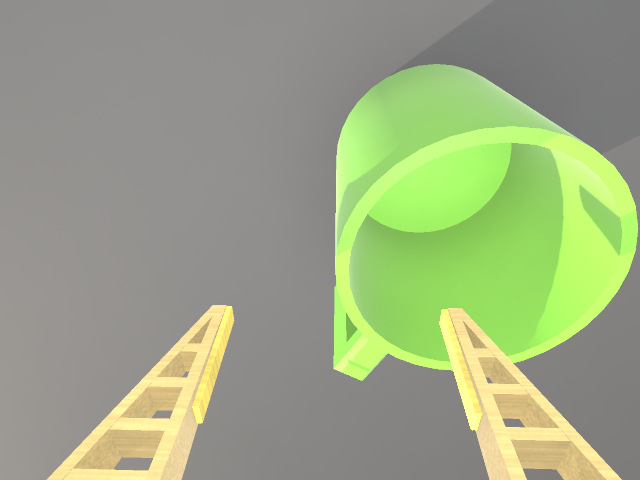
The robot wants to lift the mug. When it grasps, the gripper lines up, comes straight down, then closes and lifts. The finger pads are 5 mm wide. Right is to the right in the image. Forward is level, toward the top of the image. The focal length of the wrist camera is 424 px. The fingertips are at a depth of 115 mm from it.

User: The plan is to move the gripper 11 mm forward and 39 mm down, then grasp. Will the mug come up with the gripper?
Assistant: Yes

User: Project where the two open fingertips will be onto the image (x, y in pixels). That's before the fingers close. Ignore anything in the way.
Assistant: [254, 209] and [421, 210]

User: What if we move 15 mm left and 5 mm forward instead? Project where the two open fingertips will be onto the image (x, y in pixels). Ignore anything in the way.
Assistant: [177, 297] and [387, 300]

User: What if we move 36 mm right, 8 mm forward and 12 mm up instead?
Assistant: [368, 322] and [610, 325]
